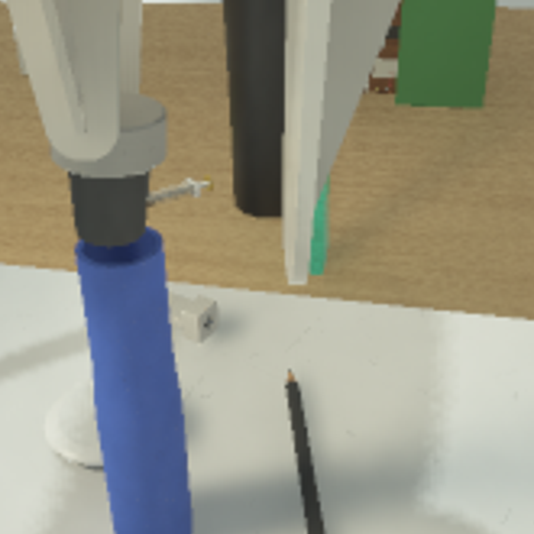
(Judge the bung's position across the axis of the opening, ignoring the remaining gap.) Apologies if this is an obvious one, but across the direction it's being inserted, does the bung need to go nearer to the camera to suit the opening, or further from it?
further
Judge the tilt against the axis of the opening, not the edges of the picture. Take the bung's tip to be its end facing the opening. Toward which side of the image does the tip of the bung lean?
Left
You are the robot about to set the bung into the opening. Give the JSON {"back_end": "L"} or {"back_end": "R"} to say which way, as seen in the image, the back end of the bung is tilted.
{"back_end": "R"}
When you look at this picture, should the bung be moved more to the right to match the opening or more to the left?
right
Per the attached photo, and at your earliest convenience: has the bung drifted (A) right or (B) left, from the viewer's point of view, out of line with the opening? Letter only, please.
B
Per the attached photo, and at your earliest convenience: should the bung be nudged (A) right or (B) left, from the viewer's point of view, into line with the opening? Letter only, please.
A
